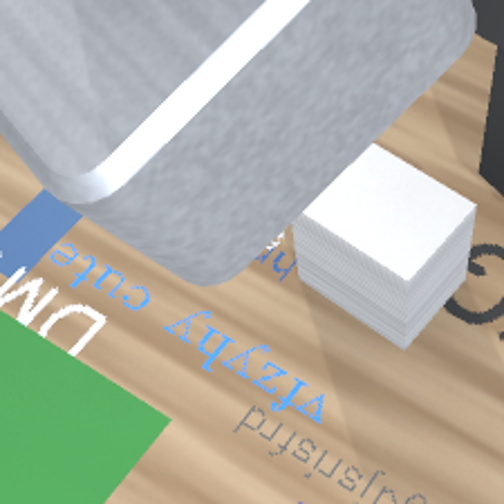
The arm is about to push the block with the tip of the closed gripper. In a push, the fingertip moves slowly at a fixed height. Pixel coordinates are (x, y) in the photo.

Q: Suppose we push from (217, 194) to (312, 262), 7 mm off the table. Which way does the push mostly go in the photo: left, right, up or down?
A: right

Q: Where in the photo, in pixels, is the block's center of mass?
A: (382, 244)

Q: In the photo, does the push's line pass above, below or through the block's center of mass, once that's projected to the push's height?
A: Below it

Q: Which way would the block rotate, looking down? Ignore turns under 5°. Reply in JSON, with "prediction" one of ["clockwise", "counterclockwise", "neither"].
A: {"prediction": "counterclockwise"}
